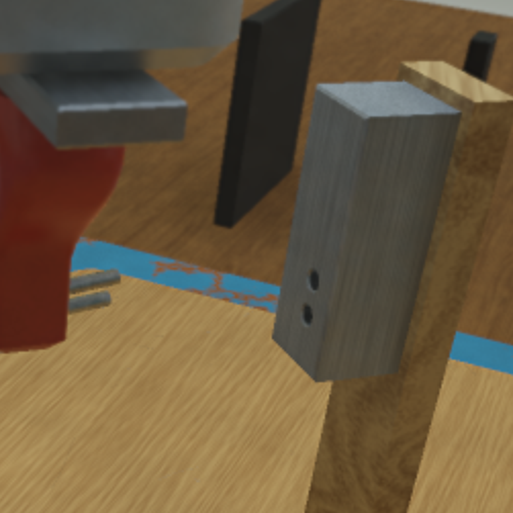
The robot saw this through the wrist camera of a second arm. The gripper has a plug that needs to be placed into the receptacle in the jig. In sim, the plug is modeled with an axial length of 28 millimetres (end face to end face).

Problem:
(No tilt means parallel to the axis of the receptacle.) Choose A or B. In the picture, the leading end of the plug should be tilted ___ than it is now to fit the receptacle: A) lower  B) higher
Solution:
A
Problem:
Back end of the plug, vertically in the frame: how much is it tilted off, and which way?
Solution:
7°, down
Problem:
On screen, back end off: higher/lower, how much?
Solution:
Lower, 7°
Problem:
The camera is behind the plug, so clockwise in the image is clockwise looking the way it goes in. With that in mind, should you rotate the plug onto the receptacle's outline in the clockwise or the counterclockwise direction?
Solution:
Rotate it in the counterclockwise direction.
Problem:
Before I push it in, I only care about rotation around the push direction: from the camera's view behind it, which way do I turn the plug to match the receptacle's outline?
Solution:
Counterclockwise
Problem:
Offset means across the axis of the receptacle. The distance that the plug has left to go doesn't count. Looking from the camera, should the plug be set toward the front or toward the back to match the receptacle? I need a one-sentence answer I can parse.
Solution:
It should be set toward the front.
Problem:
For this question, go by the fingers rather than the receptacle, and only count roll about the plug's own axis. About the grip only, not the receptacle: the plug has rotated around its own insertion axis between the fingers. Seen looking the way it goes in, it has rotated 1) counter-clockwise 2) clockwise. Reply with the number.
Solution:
2
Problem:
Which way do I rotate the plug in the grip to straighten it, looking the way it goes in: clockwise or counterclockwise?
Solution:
counterclockwise
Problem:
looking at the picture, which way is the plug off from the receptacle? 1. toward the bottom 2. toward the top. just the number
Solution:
2
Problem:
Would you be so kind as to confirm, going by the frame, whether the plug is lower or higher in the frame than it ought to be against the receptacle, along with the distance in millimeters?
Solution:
Higher, 5.9 mm
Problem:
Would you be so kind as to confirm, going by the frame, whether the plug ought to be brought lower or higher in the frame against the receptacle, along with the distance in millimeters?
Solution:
Lower, 5.9 mm
